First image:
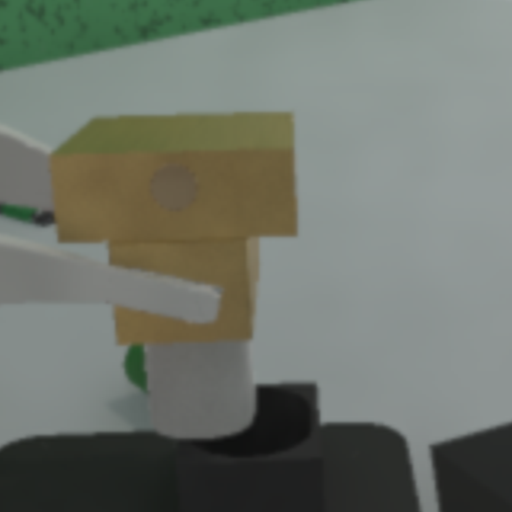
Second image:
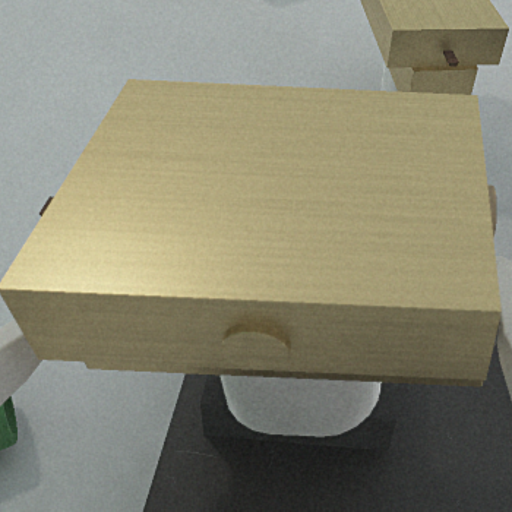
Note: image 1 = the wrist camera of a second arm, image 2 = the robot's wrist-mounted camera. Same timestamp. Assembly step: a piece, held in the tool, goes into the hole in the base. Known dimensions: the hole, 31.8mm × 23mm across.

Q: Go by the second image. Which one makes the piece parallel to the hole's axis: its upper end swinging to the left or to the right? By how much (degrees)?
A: 6 degrees right
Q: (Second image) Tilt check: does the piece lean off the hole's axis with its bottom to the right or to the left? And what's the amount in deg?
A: 6 degrees right
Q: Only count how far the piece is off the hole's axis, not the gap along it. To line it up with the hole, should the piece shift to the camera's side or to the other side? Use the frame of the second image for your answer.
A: the other side
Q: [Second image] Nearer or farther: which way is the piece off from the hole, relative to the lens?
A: Nearer
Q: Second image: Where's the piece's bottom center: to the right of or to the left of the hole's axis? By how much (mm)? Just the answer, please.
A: 0.3 mm left
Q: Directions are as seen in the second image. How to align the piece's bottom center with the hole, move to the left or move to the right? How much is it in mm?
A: 0.3 mm right
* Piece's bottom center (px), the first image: (204, 415)
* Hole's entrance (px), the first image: (251, 420)
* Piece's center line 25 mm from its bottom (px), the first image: (195, 285)
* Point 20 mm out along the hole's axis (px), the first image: (244, 321)
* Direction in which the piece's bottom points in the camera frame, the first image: [0.02, 0.94, 0.34]
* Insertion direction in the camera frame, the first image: [0.01, 0.90, 0.44]
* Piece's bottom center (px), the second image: (304, 384)
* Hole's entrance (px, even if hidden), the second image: (309, 344)
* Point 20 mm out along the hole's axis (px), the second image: (315, 281)
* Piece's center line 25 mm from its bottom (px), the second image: (295, 301)
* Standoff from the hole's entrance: 1.5 mm
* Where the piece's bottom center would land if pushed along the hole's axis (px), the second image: (304, 388)
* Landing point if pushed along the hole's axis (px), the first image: (204, 422)
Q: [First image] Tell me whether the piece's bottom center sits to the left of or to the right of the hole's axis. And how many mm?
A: 8.7 mm left
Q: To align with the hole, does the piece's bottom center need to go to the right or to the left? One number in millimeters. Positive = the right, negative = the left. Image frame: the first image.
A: 8.7
